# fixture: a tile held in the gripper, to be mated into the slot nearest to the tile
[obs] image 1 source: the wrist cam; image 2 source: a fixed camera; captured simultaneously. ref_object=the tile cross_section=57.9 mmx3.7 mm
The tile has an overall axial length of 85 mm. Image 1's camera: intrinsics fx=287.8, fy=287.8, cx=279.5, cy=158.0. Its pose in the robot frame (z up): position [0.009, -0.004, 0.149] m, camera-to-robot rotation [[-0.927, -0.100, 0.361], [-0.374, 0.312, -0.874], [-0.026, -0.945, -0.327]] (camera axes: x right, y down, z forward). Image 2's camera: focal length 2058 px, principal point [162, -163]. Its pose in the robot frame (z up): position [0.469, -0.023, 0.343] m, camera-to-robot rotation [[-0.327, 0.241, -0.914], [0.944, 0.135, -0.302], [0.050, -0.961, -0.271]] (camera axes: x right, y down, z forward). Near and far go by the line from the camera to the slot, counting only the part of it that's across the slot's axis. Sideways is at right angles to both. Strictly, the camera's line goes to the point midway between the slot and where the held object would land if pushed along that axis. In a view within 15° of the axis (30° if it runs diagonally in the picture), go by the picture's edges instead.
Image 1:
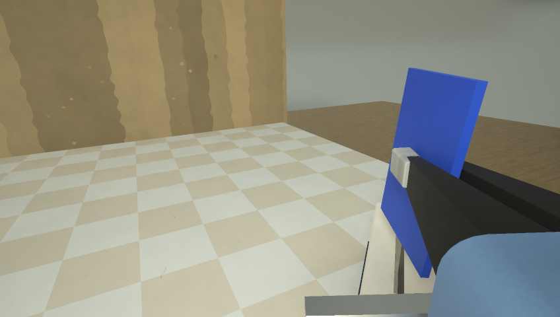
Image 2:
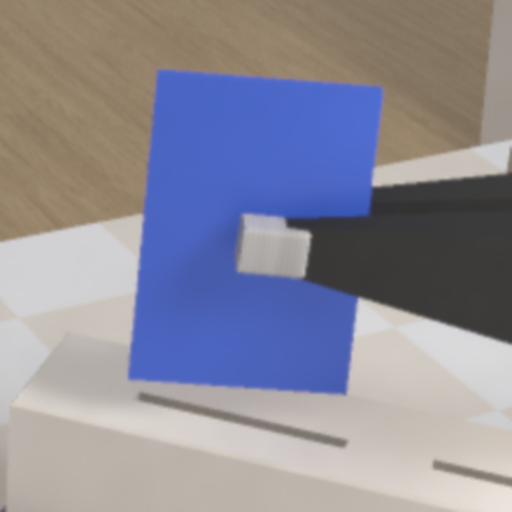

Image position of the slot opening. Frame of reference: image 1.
[399, 255]
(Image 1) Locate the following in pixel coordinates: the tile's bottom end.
[400, 237]
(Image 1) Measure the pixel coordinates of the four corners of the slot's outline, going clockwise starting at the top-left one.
[396, 226], [403, 227], [404, 295], [393, 292]
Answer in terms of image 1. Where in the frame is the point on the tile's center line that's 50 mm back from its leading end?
[421, 149]
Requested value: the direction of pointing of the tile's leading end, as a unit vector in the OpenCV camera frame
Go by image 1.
[-0.04, 0.93, 0.37]
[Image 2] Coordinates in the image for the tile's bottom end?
[237, 384]
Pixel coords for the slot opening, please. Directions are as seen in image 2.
[239, 419]
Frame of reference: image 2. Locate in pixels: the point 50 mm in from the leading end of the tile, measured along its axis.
[256, 206]
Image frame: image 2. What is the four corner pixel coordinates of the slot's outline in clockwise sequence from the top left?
[138, 391], [349, 439], [344, 448], [132, 399]
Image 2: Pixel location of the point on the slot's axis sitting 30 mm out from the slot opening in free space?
[246, 318]
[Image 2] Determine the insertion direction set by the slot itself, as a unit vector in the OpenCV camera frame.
[-0.05, 0.96, 0.27]
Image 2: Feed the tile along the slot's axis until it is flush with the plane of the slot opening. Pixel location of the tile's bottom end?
[234, 419]
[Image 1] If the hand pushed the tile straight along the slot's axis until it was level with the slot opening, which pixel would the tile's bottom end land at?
[398, 253]
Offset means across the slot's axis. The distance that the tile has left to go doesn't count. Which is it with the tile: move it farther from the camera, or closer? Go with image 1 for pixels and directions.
Move it closer to the camera, 1 mm.
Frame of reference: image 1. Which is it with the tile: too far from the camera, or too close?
Too far from the camera, 1 mm.
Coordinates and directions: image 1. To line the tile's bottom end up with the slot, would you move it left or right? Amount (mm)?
right, 1 mm
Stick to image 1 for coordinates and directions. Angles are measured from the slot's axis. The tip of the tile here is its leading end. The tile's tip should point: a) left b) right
b
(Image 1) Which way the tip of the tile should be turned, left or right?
It should be turned to the right.
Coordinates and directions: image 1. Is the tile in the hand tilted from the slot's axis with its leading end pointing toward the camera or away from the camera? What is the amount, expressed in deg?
away, 1°
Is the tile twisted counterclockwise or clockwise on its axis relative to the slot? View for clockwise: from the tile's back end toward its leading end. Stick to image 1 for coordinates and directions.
counterclockwise
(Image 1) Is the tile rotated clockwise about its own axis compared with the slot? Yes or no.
no
